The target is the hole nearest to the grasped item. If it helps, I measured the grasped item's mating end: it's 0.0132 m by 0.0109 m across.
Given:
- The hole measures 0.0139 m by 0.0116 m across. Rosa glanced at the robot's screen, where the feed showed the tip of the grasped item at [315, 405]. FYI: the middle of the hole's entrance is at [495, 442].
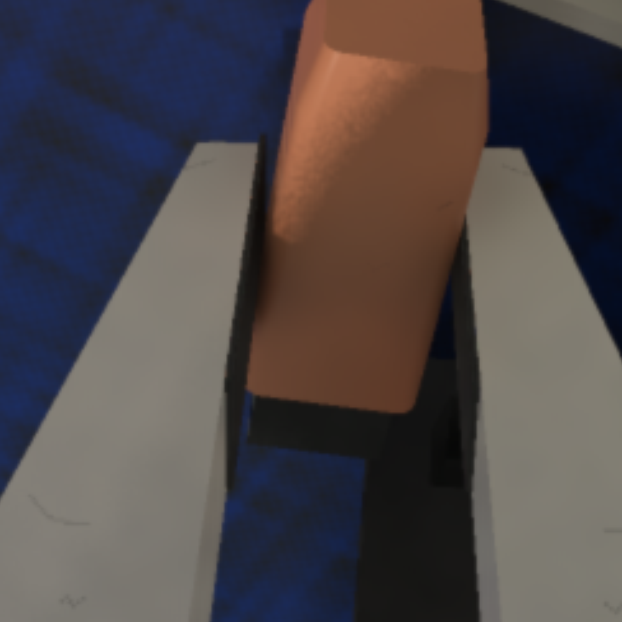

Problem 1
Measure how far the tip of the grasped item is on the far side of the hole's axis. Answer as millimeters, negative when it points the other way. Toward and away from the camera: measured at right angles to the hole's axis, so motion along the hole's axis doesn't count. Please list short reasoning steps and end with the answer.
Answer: Tip at [315, 405], hole at [495, 442]
Gap along the axis ≈ 9.8 mm
Pushed straight in, it lands at [314, 477]
Its miss has a component of 46.3 px towards the camera
Scale that way ≈ 8.19 px/mm
Offset = 46.3 / 8.19 = 5.7 mm
Answer: -5.7
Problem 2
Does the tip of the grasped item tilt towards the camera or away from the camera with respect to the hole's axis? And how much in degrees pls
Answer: 3° away
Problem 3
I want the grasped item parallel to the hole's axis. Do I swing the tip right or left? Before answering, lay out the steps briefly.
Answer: Tip at [315, 405]
30 mm back along its center line: [367, 178]
If it were straight, that would be at [319, 162]
The difference has a component of 49.6 px right
At about 10.71 px/mm, that's 49.6 / 10.71 = 4.6 mm
Its rear end leans asin(4.6 / 30) = 9° that way, so its tip points left
Answer: right
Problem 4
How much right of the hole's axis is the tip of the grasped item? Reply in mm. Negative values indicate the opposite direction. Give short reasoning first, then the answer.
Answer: Tip at [315, 405], hole at [495, 442]
Gap along the axis ≈ 9.8 mm
Pushed straight in, it lands at [314, 477]
Its miss has a component of 178.6 px left
Scale that way ≈ 9.45 px/mm
Offset = 178.6 / 9.45 = 18.9 mm
Answer: -18.9
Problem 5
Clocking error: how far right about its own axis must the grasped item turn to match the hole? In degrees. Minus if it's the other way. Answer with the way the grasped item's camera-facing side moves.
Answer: -3
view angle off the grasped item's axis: 40°
